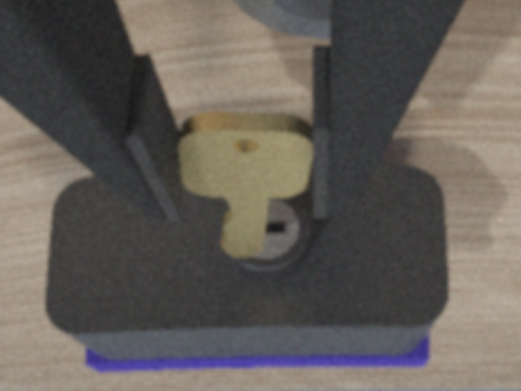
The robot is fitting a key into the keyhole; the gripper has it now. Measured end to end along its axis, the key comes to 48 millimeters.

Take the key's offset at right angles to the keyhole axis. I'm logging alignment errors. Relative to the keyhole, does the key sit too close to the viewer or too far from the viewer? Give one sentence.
It sits too close to the viewer.

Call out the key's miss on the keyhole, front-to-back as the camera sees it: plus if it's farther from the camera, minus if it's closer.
-6.9 mm

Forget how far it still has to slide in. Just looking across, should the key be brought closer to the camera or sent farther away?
farther away

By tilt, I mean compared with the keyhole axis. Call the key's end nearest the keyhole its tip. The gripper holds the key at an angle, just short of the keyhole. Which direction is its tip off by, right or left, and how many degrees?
Left, 8 degrees

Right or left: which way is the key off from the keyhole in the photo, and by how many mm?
Left, 6.5 mm

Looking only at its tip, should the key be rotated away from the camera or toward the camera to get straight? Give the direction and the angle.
Away from the camera, 3°

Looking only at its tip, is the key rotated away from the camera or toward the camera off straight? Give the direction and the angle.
Toward the camera, 3°
